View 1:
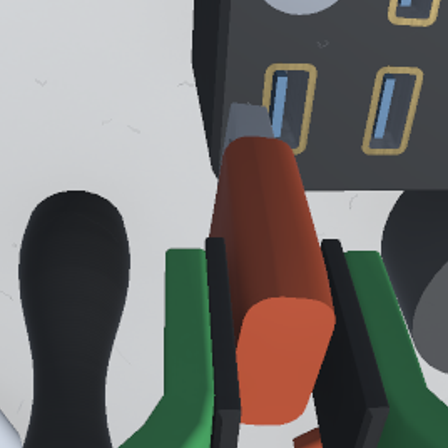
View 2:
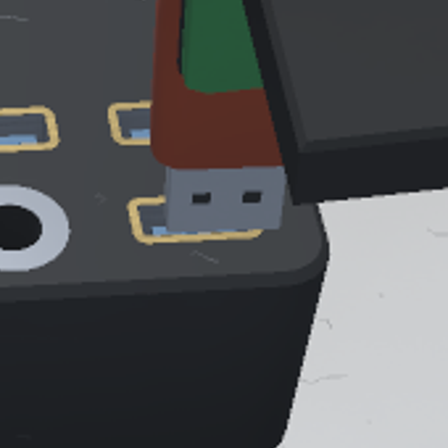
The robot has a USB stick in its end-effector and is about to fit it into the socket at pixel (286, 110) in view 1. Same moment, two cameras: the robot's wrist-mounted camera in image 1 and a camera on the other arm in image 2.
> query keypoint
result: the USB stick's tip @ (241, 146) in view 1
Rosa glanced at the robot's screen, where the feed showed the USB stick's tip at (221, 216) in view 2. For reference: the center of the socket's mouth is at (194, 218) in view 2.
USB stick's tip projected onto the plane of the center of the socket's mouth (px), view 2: (211, 265)
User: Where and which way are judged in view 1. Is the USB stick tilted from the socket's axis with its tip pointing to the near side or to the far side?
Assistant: far side
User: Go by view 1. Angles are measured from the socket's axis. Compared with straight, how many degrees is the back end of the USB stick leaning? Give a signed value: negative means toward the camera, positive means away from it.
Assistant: -6.0°
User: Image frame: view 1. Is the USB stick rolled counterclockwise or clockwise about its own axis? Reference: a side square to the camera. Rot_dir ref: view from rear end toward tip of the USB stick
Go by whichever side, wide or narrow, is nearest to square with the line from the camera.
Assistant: clockwise
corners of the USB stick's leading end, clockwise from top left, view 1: (230, 101), (267, 105), (250, 188), (216, 185)
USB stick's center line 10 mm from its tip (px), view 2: (227, 154)
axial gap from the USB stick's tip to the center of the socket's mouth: 8 mm
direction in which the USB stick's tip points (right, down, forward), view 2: [0.05, 0.55, 0.83]
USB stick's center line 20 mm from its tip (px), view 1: (256, 239)
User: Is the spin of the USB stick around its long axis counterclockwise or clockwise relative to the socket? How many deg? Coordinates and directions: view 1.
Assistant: 5.3° clockwise
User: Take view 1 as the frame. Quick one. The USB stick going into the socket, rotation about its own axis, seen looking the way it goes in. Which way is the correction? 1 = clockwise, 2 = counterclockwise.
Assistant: 2
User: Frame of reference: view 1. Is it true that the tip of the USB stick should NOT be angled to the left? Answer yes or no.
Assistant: no
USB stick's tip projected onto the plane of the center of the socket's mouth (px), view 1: (233, 114)
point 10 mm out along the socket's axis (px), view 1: (301, 151)
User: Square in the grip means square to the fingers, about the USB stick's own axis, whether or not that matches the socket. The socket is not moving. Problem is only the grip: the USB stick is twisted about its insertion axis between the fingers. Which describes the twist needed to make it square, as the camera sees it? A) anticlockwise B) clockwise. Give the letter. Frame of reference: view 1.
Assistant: A
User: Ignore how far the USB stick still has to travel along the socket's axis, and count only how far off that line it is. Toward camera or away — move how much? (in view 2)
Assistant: 7 mm away from the camera.
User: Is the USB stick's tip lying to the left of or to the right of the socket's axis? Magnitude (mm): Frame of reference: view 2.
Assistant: 3 mm right
